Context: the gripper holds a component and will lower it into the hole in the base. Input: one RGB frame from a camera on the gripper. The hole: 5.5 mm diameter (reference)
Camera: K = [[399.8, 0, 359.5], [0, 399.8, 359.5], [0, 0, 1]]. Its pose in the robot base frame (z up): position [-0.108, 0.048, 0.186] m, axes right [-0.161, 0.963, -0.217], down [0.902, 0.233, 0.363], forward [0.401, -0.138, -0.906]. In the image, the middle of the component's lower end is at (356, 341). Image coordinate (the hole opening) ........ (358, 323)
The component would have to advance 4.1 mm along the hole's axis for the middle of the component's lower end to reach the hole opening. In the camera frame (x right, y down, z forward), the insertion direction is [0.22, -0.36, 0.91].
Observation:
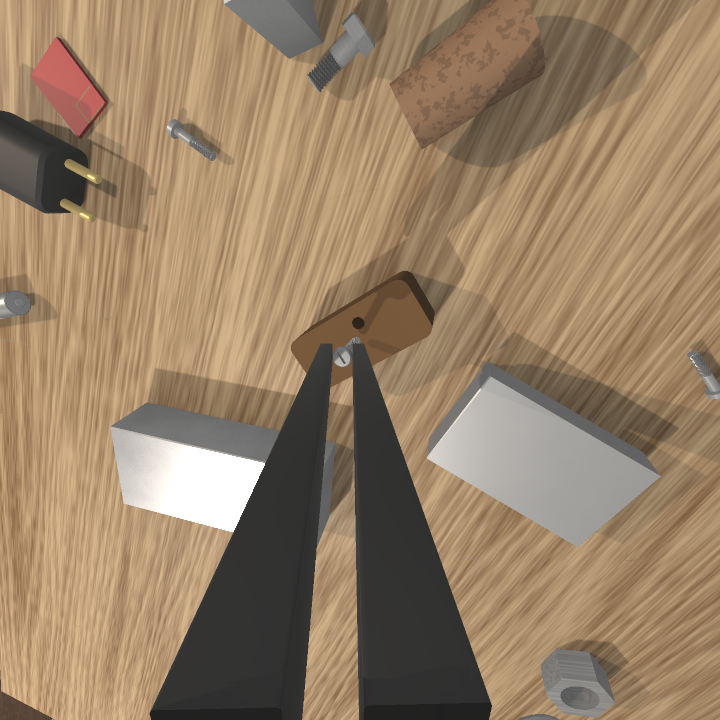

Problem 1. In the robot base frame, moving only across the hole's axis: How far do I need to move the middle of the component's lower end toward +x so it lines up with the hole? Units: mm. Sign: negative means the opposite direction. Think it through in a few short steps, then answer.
Move to the right ≈ 0.0 mm, along [-0.16, 0.99, 0.00]
Move toward the bottom of the picture ≈ -6.8 mm, along [0.99, 0.16, 0.00]
x: 0.0 × -0.16 + -6.8 × 0.99 = -6.7 mm
Answer: -6.7
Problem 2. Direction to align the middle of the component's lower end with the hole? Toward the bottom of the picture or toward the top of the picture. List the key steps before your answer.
Leading end at (356, 341), hole at (358, 323)
Gap along the axis ≈ 4.1 mm
Pushed straight in, it lands at (358, 338)
Its miss has a component of 14.8 px toward the bottom of the picture
Scale that way ≈ 2.19 px/mm
Offset = 14.8 / 2.19 = 6.8 mm
Answer: Up
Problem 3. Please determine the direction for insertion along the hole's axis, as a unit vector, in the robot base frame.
[0.00, 0.00, -1.00]
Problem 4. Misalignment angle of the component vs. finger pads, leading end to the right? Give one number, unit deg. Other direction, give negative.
+15
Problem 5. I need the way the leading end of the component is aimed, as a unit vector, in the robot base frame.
[0.03, 0.03, -1.00]
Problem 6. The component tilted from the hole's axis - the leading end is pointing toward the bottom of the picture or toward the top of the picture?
Down
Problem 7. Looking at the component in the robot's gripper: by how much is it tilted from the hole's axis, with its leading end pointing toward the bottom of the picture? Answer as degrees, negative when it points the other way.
+2
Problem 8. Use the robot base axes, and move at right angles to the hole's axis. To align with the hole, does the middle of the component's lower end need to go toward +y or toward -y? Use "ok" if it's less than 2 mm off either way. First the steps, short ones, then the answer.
Move to the right ≈ 0.0 mm, along [-0.16, 0.99, 0.00]
Move toward the bottom of the picture ≈ -6.8 mm, along [0.99, 0.16, 0.00]
y: 0.0 × 0.99 + -6.8 × 0.16 = -1.1 mm
Answer: ok
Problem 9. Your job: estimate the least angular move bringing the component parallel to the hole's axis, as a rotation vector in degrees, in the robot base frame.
[-2, 2, 0]
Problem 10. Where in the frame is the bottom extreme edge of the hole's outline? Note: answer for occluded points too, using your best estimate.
(358, 329)
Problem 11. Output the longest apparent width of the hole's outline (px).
13 px
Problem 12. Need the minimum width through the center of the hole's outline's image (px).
12 px
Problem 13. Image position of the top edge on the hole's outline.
(358, 317)
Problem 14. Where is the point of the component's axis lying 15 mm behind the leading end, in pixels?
(346, 351)
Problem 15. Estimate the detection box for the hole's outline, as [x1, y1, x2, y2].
[352, 317, 364, 329]
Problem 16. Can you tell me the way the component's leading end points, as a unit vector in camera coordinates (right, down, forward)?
[0.24, -0.33, 0.91]
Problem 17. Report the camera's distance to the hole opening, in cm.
17.4 cm
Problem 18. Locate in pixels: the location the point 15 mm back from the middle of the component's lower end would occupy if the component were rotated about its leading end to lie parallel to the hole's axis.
(347, 353)
